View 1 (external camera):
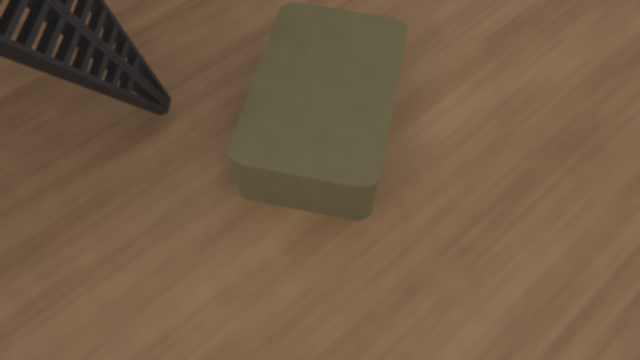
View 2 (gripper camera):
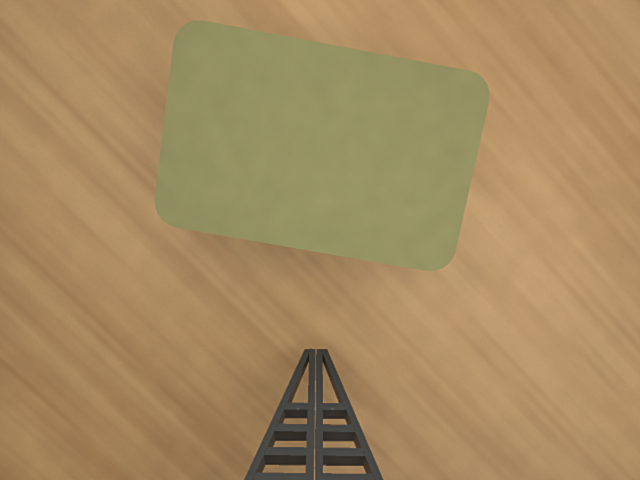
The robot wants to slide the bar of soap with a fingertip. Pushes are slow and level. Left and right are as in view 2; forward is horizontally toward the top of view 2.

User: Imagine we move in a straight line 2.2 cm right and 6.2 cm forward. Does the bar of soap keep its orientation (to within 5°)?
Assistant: No.

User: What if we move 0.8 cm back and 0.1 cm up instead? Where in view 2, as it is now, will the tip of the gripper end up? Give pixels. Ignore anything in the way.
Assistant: [315, 378]
